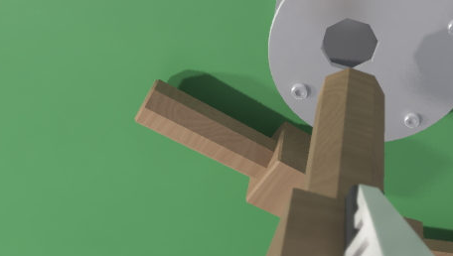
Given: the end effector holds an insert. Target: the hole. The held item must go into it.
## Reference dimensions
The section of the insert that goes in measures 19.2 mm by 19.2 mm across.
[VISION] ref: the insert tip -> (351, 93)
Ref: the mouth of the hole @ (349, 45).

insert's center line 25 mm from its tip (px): (346, 148)
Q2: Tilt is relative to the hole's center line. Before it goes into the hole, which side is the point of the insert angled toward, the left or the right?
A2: It's angled toward the right.
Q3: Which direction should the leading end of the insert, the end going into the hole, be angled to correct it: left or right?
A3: left
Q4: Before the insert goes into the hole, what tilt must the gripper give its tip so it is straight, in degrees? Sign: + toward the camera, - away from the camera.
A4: -4°
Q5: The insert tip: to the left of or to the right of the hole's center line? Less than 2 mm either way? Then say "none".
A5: none
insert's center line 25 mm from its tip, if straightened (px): (353, 143)
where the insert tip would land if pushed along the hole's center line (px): (349, 45)
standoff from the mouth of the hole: 32 mm
